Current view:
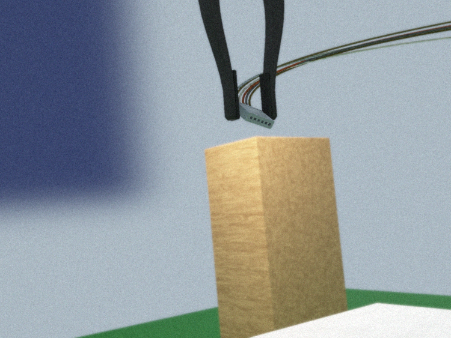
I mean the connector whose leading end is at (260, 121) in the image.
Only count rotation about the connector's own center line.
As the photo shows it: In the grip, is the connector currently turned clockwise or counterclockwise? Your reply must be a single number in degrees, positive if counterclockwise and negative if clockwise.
-15

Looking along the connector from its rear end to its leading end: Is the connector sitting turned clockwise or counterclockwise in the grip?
counterclockwise
